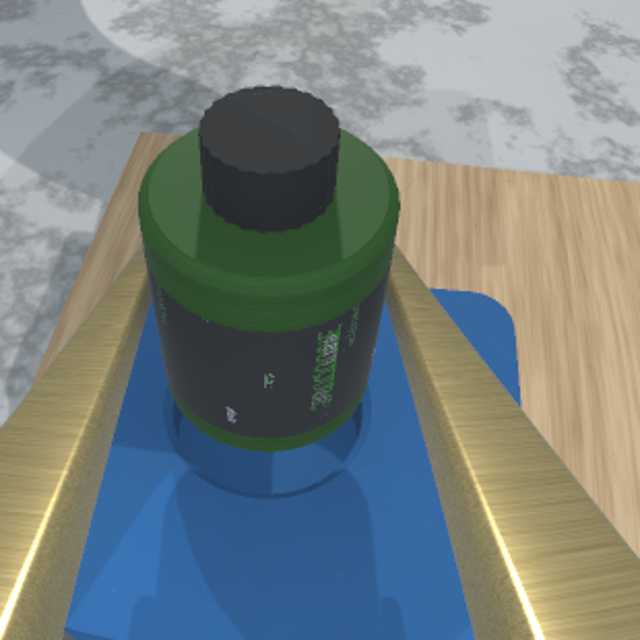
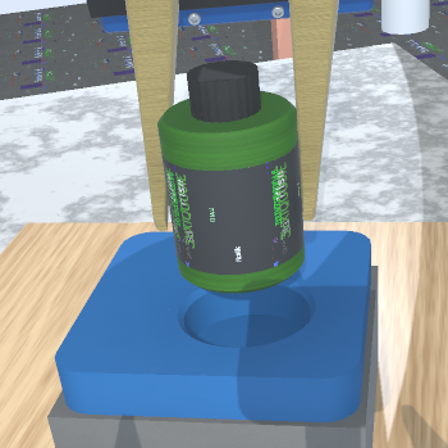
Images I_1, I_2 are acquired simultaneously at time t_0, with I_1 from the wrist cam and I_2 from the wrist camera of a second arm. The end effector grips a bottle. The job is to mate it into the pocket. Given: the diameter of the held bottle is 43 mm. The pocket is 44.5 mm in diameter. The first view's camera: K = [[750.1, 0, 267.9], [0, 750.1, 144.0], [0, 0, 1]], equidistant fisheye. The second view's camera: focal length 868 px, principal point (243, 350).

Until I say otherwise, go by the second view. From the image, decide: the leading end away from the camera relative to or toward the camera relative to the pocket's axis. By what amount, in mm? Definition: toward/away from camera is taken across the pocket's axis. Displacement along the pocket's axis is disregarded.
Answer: away, 0.8 mm
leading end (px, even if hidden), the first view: (267, 367)
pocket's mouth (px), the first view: (267, 404)
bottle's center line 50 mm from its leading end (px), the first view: (269, 199)
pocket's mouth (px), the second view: (246, 309)
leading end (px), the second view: (242, 264)
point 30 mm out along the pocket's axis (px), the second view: (238, 231)
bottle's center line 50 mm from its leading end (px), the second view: (227, 120)
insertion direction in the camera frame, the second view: [0.09, 0.83, 0.55]
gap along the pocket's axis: 17.2 mm
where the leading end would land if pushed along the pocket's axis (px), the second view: (246, 307)
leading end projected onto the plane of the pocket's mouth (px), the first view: (267, 407)
